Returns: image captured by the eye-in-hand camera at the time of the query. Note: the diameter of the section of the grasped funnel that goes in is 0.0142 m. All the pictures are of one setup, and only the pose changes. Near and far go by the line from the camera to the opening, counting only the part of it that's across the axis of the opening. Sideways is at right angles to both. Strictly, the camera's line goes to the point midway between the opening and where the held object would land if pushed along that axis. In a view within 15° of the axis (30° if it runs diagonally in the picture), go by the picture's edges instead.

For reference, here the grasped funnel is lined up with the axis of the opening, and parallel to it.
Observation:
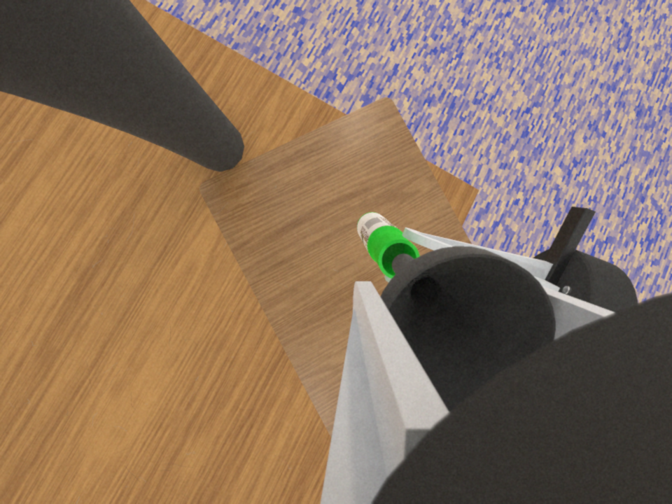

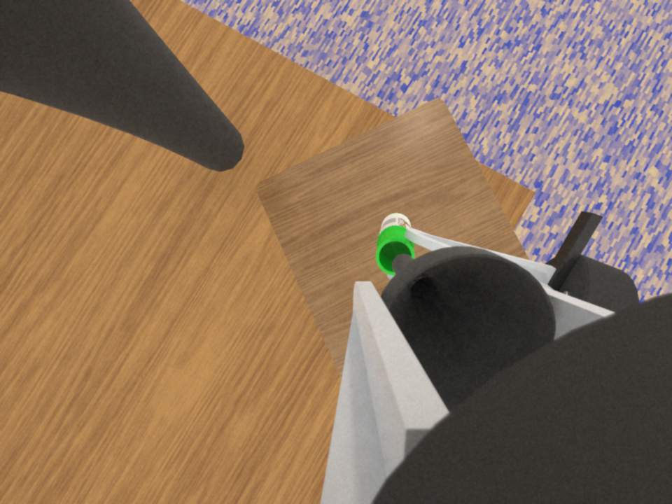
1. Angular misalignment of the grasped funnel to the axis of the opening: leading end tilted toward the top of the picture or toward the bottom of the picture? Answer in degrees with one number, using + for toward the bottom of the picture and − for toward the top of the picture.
0
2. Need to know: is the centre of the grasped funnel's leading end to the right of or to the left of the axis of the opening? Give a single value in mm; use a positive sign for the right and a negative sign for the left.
4.1
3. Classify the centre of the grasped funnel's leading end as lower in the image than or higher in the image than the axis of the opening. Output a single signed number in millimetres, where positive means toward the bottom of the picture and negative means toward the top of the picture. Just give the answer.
-2.0
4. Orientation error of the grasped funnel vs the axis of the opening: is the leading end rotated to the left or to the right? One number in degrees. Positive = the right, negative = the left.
-11
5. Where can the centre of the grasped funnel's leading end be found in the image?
(403, 264)

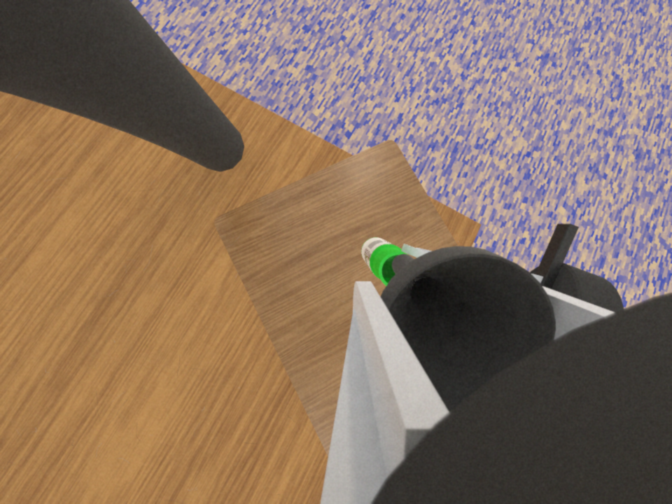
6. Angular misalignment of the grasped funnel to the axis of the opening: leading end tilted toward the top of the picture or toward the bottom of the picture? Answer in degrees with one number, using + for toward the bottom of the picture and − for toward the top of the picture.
-7
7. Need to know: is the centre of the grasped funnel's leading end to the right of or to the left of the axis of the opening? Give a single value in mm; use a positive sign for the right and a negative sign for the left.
-1.9
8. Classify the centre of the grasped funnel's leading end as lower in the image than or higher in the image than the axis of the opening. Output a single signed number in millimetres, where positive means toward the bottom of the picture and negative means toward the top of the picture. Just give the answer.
-7.1
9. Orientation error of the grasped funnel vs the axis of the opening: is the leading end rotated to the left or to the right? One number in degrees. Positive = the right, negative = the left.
-1
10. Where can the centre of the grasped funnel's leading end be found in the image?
(403, 264)

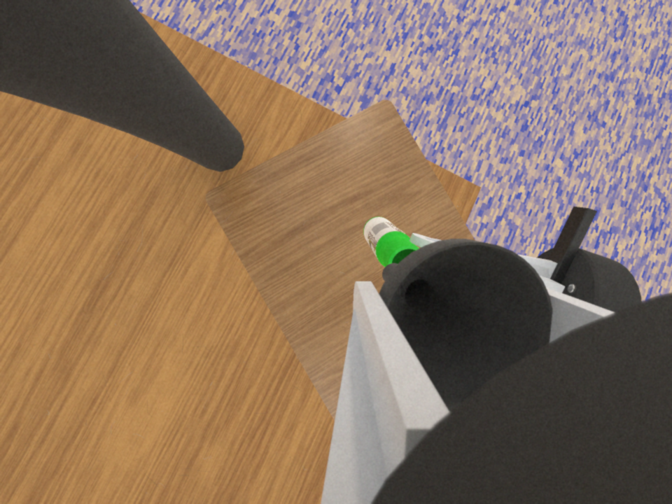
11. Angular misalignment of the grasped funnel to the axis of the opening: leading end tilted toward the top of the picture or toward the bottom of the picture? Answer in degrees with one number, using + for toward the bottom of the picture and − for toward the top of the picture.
5
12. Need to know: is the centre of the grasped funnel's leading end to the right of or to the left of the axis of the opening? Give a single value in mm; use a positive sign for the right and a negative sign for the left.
-11.4
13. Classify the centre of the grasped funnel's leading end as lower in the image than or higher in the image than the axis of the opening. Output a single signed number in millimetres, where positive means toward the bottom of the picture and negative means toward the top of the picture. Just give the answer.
0.3
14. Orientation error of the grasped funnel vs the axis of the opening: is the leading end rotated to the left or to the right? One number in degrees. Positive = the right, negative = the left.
-4
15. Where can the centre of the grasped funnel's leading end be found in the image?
(393, 274)

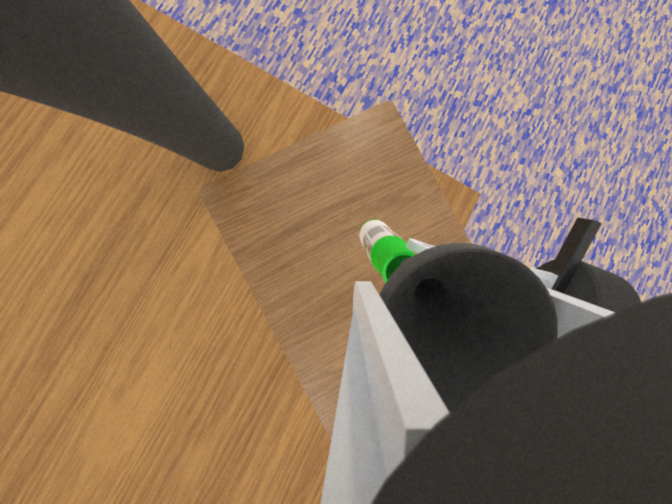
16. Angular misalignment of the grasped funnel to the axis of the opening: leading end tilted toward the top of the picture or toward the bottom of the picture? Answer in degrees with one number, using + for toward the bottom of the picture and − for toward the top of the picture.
2
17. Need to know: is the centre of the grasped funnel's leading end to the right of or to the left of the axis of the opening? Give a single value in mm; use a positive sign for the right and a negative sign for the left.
1.9
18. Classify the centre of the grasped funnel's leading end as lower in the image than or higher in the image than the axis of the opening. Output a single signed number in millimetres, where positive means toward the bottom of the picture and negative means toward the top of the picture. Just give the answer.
-3.7
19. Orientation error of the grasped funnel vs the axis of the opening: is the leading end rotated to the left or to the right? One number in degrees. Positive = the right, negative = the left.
3
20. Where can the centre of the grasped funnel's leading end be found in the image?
(410, 268)

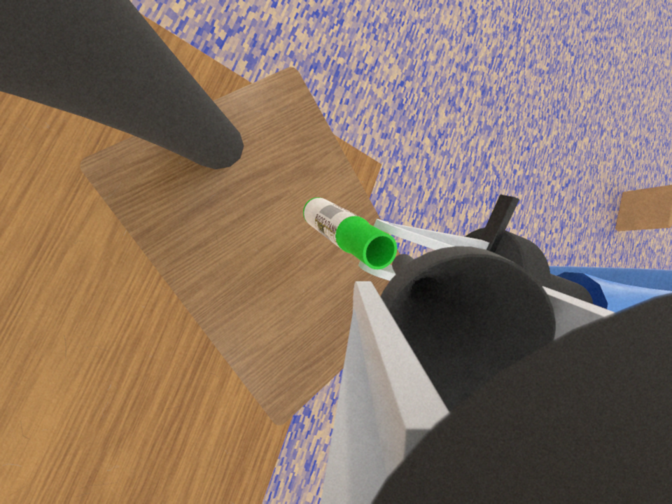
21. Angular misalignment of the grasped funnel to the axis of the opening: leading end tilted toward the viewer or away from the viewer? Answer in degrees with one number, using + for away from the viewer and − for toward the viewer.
20
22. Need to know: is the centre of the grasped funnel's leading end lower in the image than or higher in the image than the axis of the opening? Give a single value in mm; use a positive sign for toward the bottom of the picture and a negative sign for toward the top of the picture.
-0.5
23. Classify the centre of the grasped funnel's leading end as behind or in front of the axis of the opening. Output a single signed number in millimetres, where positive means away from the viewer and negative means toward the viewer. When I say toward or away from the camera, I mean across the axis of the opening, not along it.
-2.3
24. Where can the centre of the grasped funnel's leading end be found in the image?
(403, 264)

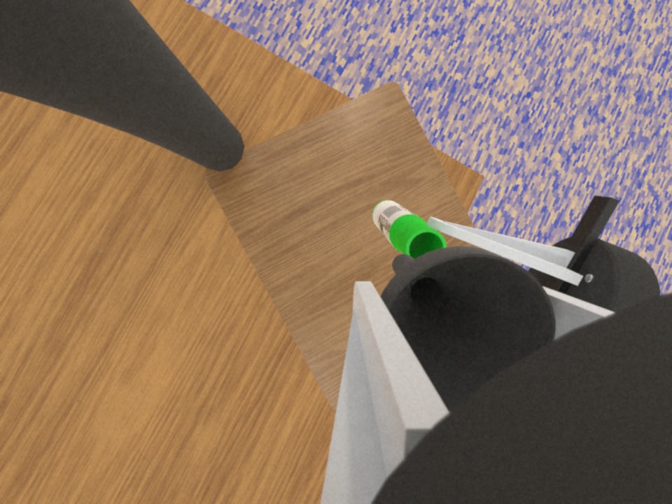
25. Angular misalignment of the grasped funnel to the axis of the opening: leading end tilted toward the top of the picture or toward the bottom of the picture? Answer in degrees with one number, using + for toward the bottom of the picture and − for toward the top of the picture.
2
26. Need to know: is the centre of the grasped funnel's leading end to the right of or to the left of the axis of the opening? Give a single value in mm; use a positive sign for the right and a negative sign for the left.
-15.4
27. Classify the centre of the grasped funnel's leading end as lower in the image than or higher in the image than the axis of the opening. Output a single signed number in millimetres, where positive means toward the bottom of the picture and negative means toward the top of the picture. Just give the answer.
4.8
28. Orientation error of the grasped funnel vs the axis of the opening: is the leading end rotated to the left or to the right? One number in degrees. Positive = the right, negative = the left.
1
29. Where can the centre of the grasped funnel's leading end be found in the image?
(403, 264)

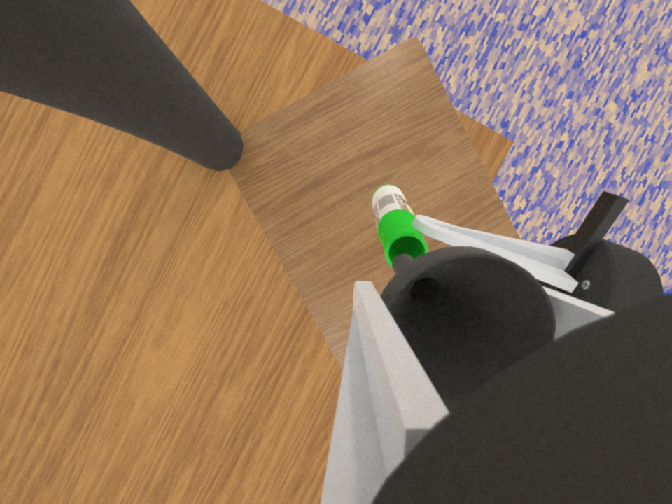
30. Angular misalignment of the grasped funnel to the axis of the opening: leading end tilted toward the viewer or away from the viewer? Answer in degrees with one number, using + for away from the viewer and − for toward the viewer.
7
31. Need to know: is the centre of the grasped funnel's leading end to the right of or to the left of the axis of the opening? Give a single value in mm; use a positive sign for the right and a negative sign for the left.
-3.6
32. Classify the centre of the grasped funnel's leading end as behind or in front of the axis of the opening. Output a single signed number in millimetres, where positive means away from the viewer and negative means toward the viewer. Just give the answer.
2.9
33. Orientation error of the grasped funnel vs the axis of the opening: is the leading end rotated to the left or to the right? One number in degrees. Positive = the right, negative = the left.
-8
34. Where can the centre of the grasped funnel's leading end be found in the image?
(403, 264)
